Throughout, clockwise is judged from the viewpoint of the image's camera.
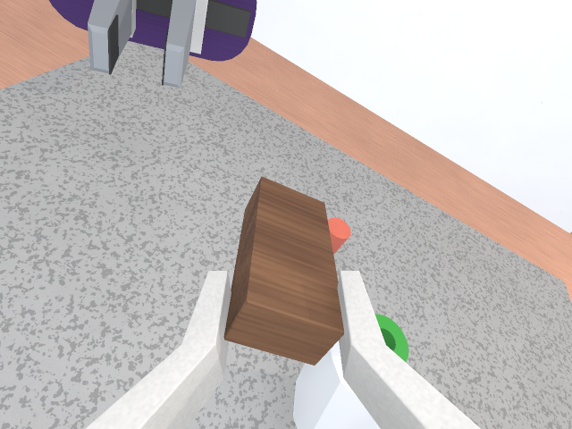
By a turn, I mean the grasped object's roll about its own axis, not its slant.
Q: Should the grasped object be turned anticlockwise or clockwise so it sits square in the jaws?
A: anticlockwise
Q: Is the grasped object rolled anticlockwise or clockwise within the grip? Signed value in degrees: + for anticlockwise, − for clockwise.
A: -26
